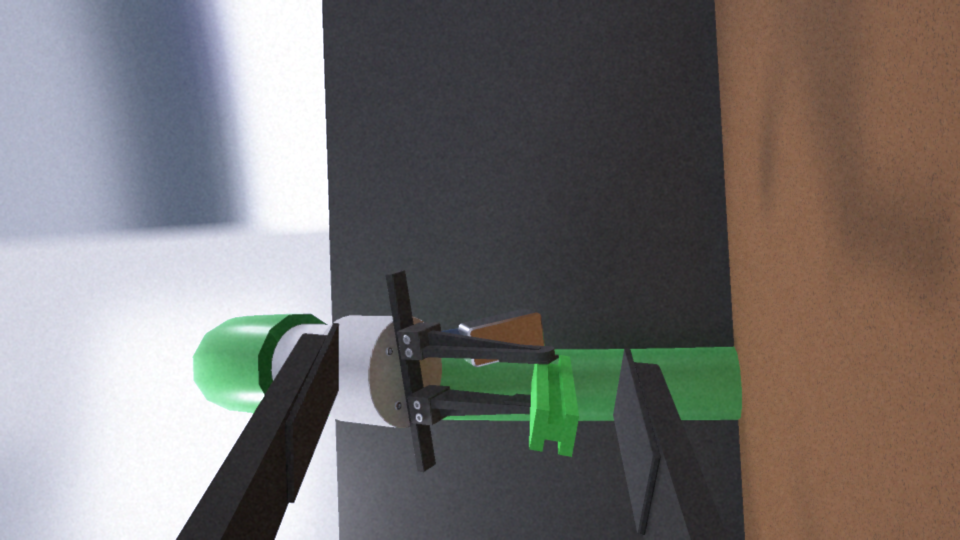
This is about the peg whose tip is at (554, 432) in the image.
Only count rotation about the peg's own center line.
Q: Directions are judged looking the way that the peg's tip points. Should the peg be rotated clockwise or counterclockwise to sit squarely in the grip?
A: Clockwise
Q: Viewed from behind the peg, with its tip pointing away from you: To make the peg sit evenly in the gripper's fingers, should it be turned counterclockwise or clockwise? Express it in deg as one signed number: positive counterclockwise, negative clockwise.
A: -17
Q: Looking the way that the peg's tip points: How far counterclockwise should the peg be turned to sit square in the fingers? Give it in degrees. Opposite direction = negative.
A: -17
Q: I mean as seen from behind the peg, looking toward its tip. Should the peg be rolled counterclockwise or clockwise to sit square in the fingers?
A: Clockwise
